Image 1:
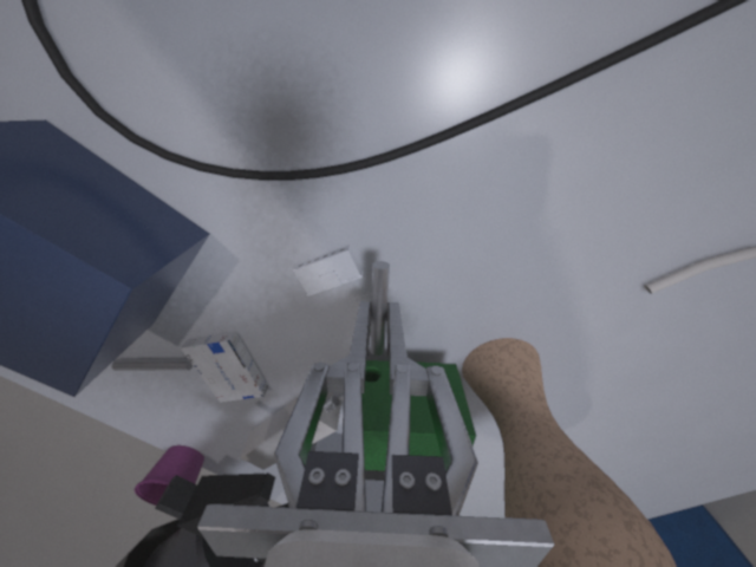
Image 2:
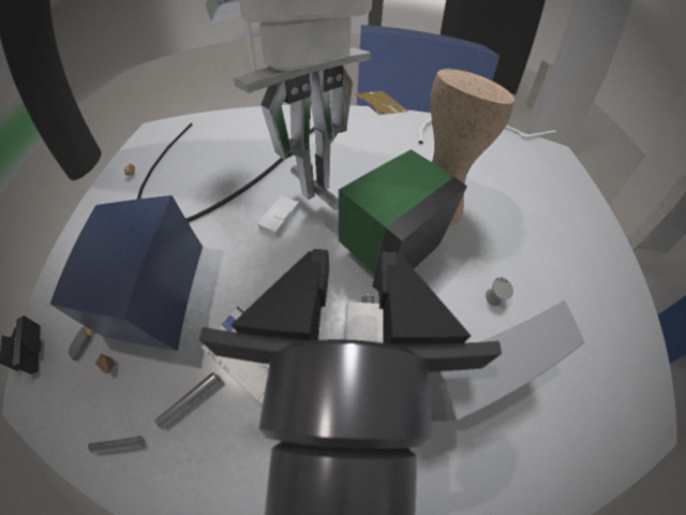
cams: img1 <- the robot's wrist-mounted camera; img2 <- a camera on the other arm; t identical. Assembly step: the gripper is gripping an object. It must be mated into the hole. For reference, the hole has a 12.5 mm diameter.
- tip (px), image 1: (377, 350)
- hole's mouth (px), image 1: (371, 374)
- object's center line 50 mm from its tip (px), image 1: (380, 285)
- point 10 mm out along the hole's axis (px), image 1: (371, 363)
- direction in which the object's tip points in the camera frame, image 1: [-0.03, 0.86, 0.52]
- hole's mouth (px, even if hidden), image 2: (351, 221)
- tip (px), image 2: (337, 205)
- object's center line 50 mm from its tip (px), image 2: (302, 176)
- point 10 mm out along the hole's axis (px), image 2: (343, 213)
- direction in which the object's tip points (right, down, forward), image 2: [0.66, 0.63, -0.41]
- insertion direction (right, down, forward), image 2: [0.66, 0.63, -0.41]
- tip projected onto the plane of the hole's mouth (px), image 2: (355, 220)
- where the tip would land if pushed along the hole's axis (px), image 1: (376, 372)
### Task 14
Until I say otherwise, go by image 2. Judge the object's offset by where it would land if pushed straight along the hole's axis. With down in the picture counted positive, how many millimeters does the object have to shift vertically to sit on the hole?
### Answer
2 mm
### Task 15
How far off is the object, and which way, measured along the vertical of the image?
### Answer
2 mm toward the top
